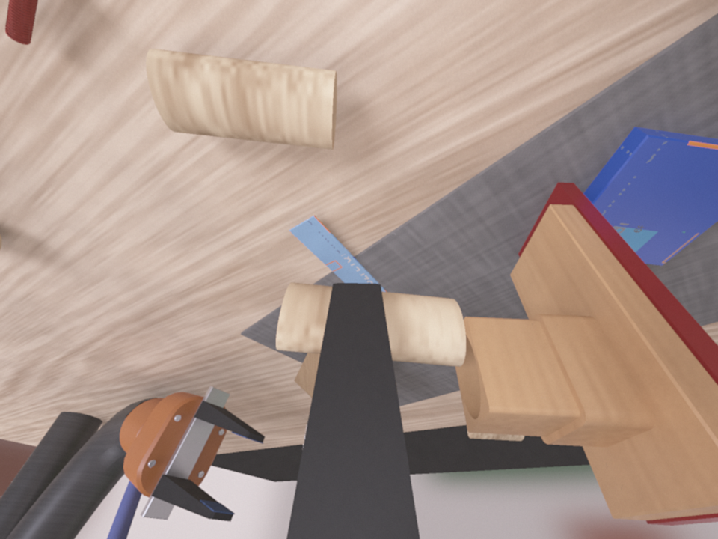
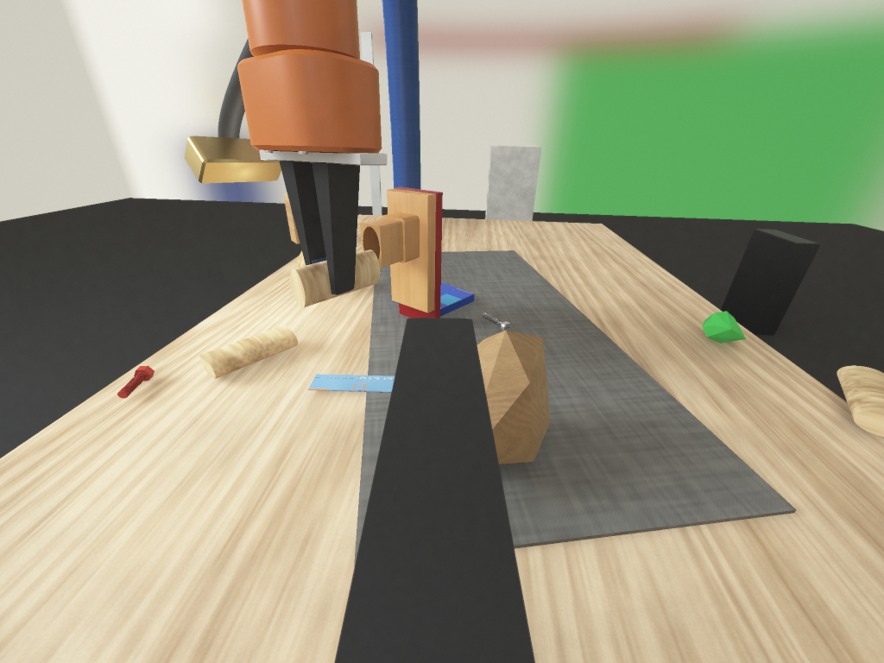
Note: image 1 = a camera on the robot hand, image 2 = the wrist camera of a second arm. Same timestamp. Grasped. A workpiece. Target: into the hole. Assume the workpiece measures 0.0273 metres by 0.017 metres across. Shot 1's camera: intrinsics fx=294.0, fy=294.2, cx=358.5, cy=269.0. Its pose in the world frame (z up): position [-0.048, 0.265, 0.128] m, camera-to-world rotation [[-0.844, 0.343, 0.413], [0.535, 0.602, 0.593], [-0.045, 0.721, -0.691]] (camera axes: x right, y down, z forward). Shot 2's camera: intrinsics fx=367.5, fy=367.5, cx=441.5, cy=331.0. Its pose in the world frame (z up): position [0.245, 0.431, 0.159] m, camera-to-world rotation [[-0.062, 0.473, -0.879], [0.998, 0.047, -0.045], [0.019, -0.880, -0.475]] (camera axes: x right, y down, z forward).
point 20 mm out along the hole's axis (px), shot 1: (406, 369)
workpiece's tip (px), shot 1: (454, 330)
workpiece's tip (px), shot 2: (372, 267)
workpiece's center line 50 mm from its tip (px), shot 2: (314, 283)
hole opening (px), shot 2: (371, 245)
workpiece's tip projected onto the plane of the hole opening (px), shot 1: (457, 330)
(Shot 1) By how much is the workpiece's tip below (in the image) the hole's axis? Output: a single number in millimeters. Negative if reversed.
-13.9
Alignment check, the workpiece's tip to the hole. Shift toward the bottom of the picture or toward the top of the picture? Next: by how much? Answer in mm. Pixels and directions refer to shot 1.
down, 13.9 mm
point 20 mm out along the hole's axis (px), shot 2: (350, 251)
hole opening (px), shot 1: (467, 372)
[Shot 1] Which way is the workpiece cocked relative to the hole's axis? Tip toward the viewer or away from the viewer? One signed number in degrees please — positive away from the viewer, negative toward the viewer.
4
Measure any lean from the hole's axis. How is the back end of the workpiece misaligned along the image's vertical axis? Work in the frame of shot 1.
Tilted up
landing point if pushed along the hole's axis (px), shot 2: (373, 266)
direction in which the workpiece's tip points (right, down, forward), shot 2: [0.67, -0.34, 0.66]
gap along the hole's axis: 0.9 mm
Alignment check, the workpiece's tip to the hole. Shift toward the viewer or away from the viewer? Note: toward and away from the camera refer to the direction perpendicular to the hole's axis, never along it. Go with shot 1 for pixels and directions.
toward
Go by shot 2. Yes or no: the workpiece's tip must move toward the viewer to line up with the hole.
yes
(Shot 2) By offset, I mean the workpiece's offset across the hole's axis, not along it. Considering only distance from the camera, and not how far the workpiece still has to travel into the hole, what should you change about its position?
Move it closer to the camera
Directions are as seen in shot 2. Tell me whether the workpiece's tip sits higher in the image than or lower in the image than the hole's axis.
lower
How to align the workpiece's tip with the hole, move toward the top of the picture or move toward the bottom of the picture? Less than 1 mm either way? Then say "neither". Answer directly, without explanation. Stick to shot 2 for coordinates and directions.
up
